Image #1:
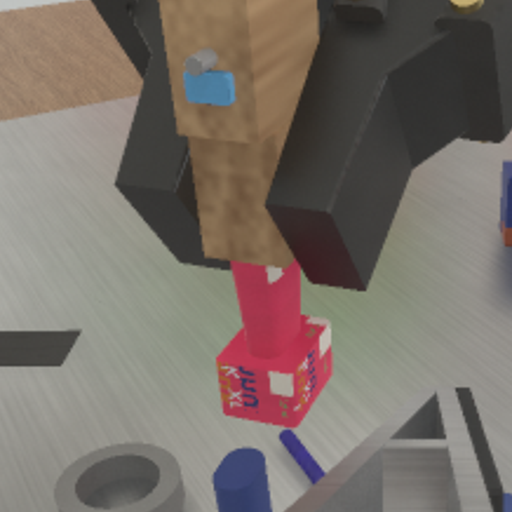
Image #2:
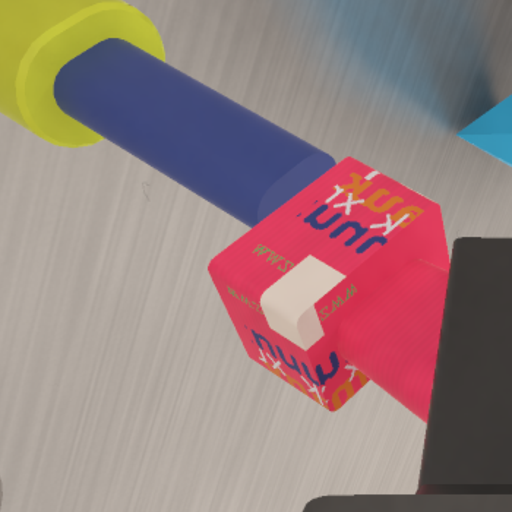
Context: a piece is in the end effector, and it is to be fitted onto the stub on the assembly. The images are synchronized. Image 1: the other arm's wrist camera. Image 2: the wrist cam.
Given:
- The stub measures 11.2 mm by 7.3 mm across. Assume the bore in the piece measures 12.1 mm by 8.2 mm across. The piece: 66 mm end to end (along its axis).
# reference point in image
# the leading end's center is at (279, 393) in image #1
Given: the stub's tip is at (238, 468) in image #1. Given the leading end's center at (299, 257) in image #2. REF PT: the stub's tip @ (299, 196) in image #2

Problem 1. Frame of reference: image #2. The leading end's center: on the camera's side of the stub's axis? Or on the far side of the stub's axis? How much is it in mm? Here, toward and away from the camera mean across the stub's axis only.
Camera's side, 8.5 mm

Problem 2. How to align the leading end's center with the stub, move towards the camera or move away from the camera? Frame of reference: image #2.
Away

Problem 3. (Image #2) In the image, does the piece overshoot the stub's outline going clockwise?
Yes.

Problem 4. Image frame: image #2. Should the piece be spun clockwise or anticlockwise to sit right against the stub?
anticlockwise

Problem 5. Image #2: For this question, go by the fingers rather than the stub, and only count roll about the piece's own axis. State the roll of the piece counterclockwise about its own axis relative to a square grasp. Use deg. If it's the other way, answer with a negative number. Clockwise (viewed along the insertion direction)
0
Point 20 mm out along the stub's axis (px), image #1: (223, 369)
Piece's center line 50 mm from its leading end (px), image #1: (252, 93)
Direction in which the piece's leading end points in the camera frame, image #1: [0.00, 0.81, 0.59]
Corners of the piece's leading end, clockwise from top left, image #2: (202, 262), (350, 151), (377, 253), (249, 361)
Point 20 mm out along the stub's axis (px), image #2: (446, 282)
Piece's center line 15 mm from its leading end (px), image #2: (421, 331)
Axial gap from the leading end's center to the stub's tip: 10.4 mm
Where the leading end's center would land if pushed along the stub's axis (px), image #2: (221, 209)
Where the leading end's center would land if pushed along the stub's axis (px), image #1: (285, 442)
